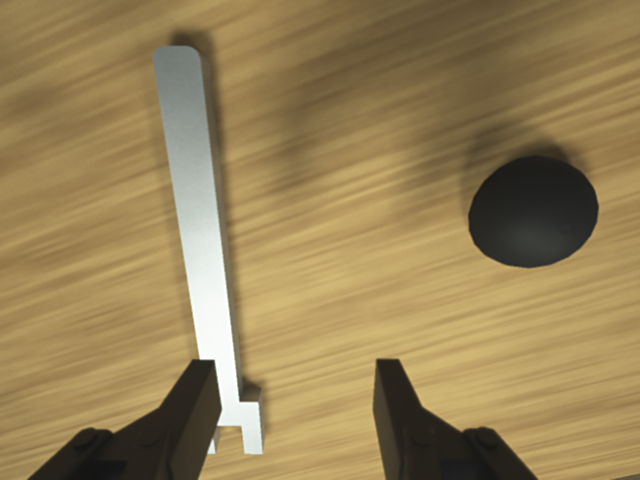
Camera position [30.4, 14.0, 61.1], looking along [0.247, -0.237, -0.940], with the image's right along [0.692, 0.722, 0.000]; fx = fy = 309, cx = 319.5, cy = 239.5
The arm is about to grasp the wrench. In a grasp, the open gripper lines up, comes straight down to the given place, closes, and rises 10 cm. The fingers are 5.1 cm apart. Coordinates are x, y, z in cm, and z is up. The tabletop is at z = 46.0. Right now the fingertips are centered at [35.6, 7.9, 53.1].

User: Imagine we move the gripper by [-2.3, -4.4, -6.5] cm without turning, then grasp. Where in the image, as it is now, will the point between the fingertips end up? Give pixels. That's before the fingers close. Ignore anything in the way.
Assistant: [217, 311]

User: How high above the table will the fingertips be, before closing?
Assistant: 0.7 cm

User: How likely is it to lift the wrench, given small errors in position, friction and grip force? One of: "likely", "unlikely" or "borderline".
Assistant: likely
